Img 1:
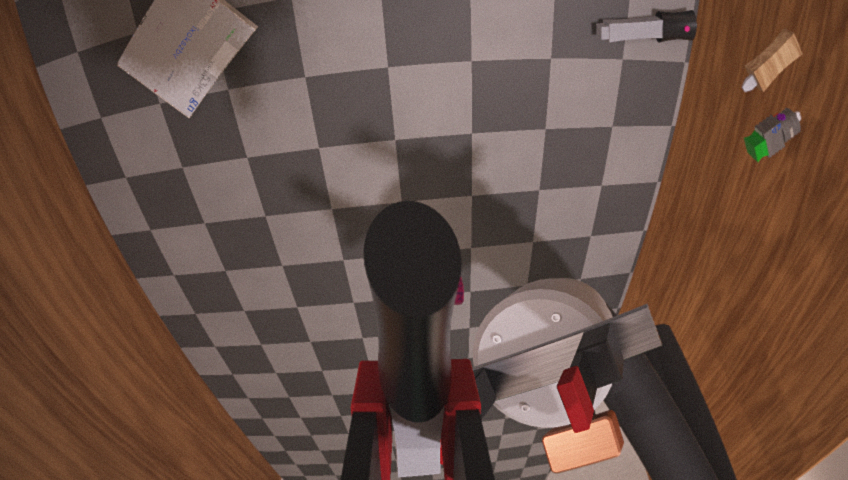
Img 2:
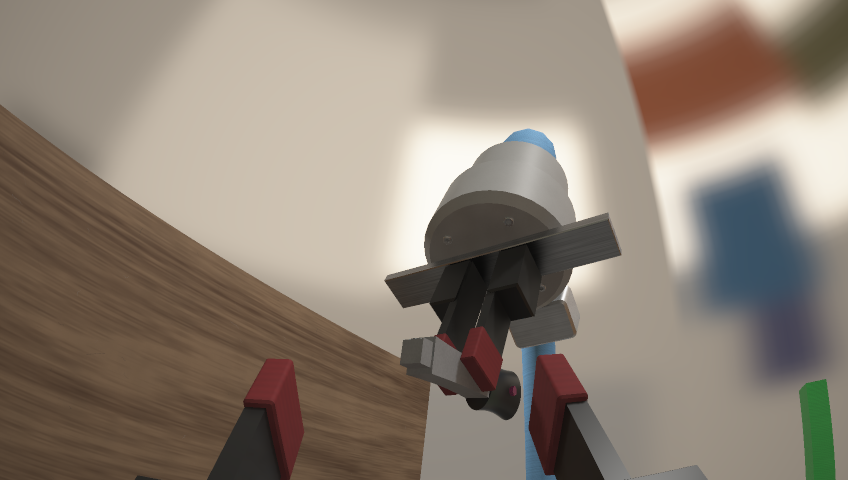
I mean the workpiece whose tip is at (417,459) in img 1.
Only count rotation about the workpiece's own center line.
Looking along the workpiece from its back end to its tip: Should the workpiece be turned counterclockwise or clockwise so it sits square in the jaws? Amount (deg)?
clockwise, 4°
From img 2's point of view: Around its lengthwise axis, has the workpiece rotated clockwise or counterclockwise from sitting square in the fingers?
clockwise
